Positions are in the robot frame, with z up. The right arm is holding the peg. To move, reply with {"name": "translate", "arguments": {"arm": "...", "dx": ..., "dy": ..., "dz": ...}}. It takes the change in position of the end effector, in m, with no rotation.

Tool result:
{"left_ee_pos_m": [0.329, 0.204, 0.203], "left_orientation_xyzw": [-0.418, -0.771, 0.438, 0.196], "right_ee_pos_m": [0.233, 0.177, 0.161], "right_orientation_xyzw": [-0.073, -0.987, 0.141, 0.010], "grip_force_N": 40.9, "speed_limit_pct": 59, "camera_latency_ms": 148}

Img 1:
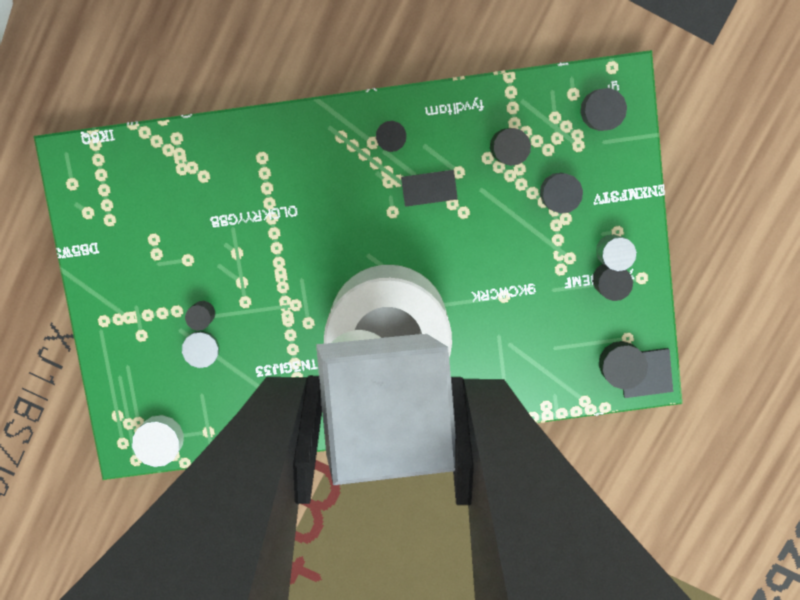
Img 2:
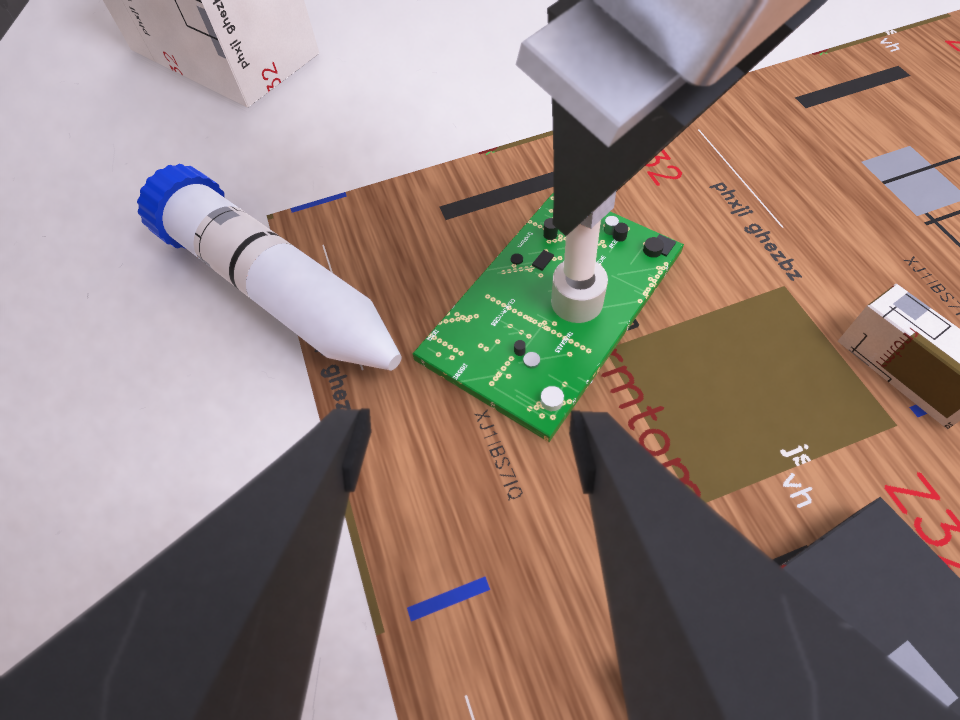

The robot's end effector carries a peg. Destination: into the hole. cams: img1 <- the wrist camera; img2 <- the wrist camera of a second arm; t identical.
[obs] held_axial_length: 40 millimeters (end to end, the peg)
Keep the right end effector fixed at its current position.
{"name": "translate", "arguments": {"arm": "right", "dx": 0.000, "dy": 0.000, "dz": 0.000}}

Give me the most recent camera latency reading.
148 ms
